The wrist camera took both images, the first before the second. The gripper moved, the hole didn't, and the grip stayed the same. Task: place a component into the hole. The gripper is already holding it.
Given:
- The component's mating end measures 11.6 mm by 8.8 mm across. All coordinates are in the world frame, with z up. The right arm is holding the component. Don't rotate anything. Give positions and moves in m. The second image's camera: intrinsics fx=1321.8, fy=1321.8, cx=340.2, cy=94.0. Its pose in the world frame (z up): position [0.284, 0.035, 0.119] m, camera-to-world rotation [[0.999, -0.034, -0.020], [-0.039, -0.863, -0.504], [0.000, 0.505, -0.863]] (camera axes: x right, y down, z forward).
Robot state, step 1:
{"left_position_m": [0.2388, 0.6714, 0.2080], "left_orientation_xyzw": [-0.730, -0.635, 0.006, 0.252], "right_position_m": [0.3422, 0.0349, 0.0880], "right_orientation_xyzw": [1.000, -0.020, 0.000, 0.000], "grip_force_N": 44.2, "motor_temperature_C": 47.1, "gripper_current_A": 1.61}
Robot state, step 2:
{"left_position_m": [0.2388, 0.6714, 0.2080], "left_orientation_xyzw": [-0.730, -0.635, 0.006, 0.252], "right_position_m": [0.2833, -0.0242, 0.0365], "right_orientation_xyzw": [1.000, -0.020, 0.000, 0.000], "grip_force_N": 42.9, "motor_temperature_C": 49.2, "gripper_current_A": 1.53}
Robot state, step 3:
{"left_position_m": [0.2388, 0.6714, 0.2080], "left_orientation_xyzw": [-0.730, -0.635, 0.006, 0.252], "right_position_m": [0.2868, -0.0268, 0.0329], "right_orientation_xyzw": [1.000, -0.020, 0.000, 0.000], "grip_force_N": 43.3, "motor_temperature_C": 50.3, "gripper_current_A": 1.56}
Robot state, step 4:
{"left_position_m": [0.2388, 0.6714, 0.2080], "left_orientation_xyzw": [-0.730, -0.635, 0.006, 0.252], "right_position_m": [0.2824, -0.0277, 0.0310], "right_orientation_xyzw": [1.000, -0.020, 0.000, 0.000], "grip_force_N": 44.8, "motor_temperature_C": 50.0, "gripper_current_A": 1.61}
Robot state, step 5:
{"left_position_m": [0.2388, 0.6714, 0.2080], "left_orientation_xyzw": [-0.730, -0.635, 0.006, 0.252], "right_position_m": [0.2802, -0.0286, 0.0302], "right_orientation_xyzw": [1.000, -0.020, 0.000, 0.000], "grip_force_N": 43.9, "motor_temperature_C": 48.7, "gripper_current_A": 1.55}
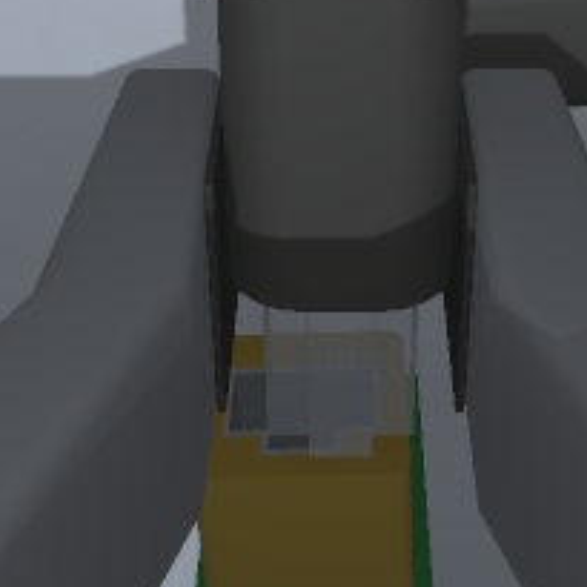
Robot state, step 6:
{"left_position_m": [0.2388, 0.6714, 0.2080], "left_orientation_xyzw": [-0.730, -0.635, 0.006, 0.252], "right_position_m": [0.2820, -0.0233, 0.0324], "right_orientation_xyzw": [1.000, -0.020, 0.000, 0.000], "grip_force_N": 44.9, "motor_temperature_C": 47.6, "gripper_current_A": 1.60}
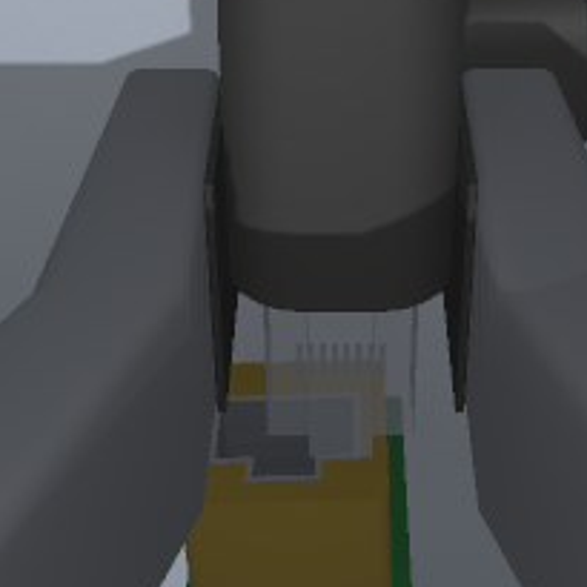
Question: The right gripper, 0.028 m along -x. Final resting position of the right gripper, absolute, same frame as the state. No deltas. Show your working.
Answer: Now at [0.2820, -0.0233, 0.0324]
Move by [-0.0280, 0.0000, 0.0000]
x: 0.2820 - 0.0280 = 0.2540
y: -0.0233 + 0.0000 = -0.0233
z: 0.0324 + 0.0000 = 0.0324
Answer: [0.2540, -0.0233, 0.0324]
